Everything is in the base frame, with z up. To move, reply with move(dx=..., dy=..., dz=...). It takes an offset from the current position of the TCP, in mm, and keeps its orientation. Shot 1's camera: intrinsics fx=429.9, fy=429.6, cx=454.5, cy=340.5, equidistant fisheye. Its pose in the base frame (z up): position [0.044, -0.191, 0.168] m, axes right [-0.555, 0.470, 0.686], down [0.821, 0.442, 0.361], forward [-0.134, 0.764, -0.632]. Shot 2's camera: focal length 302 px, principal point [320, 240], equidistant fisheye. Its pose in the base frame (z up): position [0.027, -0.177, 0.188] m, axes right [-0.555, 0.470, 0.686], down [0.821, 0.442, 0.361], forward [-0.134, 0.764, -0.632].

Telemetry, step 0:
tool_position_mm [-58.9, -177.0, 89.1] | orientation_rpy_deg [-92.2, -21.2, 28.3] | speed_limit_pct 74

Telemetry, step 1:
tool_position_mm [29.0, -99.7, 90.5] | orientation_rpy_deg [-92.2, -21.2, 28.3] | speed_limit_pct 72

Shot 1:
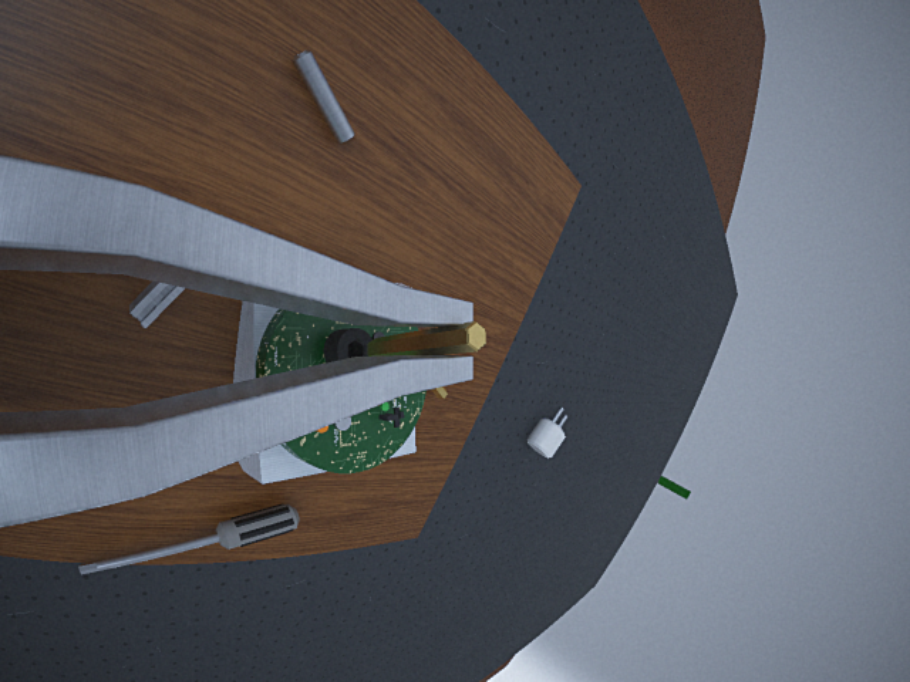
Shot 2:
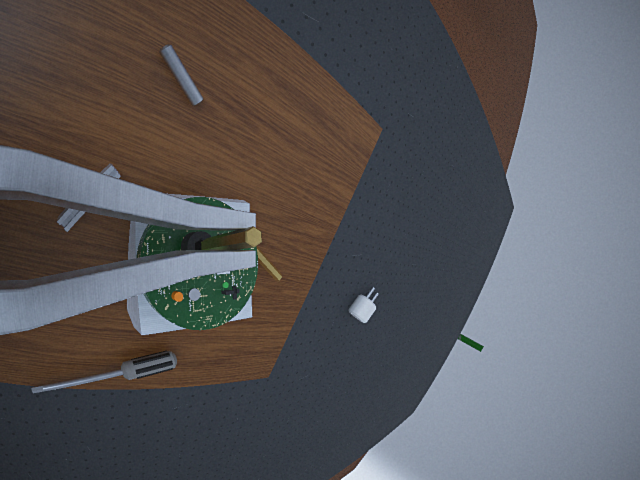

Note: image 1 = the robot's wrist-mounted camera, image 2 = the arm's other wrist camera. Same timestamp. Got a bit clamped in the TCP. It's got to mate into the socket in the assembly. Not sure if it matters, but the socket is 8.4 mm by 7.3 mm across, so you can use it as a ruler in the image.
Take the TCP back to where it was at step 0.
move(dx=-87.9, dy=-77.3, dz=-1.4)
